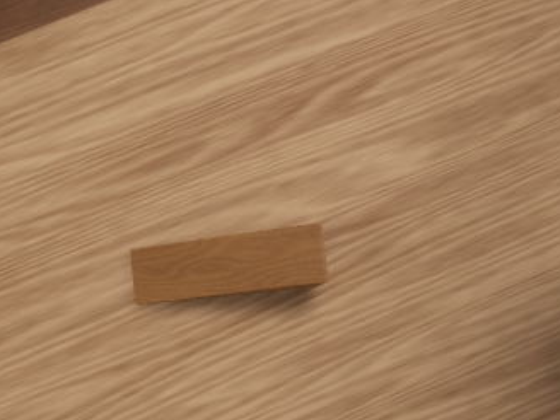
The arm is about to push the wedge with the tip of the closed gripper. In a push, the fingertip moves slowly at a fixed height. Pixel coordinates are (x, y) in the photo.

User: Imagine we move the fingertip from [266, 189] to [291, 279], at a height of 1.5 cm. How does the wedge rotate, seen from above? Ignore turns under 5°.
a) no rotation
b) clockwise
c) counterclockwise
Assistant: b
